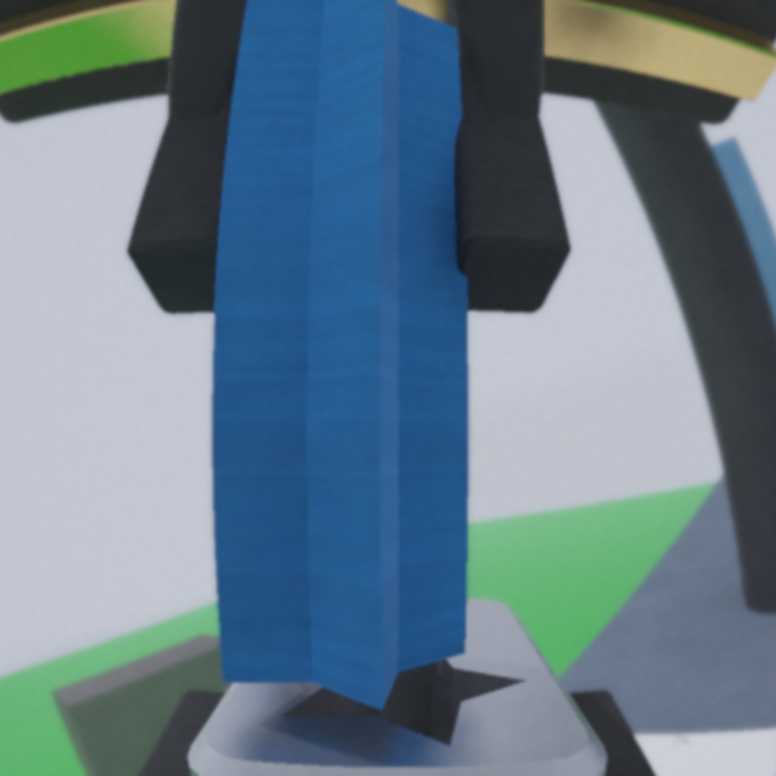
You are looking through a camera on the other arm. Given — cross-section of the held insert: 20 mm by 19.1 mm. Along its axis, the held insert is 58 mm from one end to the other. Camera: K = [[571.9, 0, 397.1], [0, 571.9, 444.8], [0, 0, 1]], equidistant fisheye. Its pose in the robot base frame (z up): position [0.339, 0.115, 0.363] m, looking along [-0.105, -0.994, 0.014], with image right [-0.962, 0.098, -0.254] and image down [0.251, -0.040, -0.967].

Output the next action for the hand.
Turn the held insert 3° clockwise, as seen from its tail end. Move the held insert 5 mm to the right. Then guide it straight in.

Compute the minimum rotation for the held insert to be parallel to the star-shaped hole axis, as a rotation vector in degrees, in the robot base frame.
[0, 0, 0]

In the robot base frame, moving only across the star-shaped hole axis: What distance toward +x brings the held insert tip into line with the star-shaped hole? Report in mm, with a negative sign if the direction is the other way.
-5

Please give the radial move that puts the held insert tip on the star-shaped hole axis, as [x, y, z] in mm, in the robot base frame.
[-4.7, 0.5, -1.3]

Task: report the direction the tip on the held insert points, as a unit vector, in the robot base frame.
[0.25, -0.06, -0.97]

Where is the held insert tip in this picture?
(340, 656)

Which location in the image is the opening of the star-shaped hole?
(399, 684)

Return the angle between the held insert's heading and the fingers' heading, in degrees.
19°

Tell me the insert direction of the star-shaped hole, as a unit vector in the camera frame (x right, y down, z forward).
[0.00, 1.00, 0.02]

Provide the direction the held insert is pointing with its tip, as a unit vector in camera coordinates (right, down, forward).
[0.00, 1.00, 0.02]

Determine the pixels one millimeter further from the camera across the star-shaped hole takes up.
4.9

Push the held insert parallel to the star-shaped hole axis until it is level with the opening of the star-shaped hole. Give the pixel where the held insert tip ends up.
(341, 683)

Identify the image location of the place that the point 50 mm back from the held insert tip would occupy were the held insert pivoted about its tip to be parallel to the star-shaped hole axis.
(344, 87)
